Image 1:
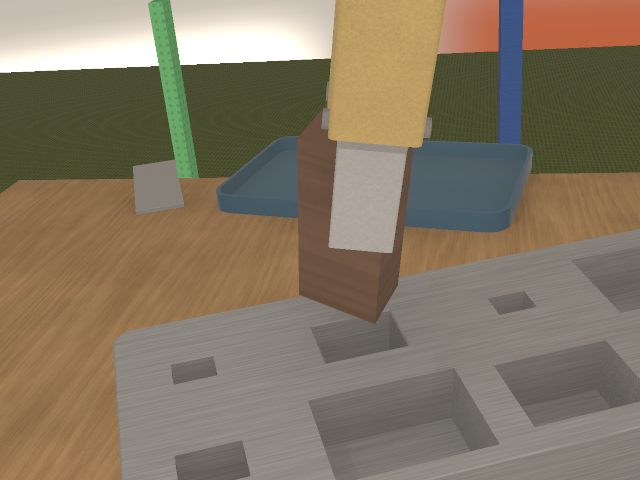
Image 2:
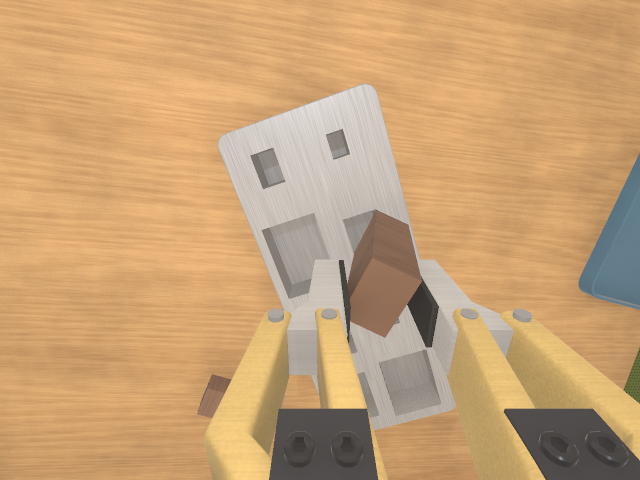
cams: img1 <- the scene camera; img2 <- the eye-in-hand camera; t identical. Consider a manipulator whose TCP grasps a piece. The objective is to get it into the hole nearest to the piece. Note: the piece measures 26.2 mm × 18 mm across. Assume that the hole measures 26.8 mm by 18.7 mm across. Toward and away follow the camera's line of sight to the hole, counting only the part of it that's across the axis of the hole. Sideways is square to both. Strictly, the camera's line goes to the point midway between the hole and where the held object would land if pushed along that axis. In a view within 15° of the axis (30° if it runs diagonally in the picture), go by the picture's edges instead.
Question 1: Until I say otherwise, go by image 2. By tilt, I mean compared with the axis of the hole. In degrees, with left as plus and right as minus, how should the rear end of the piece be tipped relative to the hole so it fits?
-11°

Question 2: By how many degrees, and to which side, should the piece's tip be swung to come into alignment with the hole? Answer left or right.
11 degrees, left

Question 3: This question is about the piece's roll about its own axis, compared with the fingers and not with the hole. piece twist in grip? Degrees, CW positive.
+23°

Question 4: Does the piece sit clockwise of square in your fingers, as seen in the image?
Yes

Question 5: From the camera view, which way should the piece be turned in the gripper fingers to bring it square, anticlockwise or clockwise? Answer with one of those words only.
anticlockwise

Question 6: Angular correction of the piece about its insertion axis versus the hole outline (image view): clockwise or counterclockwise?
counterclockwise

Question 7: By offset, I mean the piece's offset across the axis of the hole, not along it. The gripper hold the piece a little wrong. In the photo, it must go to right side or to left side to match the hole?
Left side
